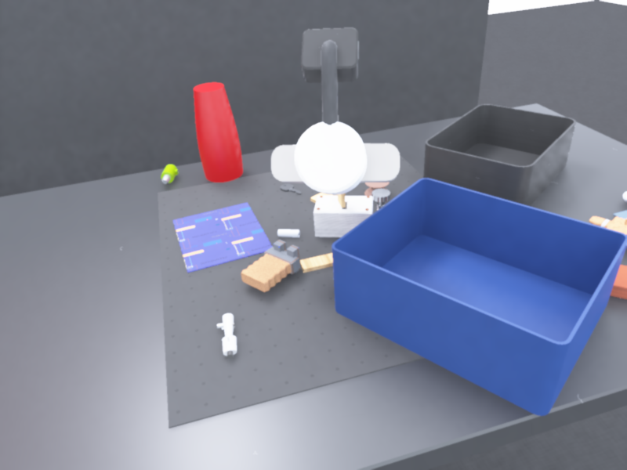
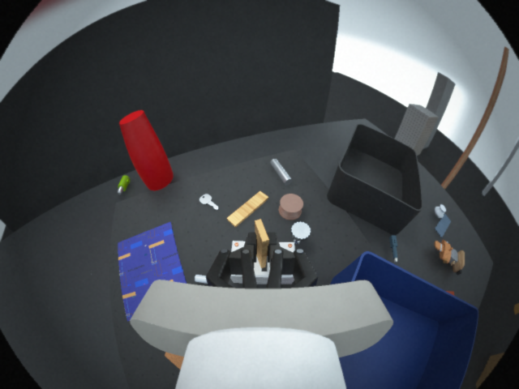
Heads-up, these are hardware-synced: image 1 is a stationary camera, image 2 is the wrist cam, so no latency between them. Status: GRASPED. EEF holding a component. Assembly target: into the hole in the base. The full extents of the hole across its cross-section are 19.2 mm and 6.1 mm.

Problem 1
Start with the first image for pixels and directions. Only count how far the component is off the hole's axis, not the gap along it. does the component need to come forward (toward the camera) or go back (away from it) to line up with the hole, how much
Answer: forward, 3.4 mm
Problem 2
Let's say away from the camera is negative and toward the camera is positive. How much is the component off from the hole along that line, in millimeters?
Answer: -3.4 mm
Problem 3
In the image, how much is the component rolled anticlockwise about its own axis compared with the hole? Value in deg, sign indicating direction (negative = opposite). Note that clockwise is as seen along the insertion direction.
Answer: +20
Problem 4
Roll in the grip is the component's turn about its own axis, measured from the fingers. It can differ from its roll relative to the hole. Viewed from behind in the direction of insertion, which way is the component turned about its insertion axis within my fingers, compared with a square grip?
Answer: Anticlockwise
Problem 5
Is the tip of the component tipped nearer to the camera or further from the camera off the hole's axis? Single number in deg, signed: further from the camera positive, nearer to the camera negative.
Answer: +2
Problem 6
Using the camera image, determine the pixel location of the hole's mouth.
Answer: (344, 205)
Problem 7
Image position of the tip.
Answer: (341, 203)
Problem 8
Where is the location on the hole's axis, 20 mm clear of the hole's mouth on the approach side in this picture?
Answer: (344, 191)
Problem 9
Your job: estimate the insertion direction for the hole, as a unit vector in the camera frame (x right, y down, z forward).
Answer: [0.07, 0.83, 0.55]
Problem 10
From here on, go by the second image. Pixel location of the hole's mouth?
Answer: (264, 262)
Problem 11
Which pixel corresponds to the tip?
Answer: (260, 260)
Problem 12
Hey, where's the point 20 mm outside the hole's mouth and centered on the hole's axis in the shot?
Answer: (264, 256)
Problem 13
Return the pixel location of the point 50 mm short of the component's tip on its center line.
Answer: (261, 241)
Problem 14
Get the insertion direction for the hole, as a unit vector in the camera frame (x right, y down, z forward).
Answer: [0.01, 0.64, 0.76]
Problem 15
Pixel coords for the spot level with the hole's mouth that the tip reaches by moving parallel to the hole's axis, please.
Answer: (260, 260)
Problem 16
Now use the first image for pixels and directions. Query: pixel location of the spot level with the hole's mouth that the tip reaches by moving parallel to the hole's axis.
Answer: (341, 204)
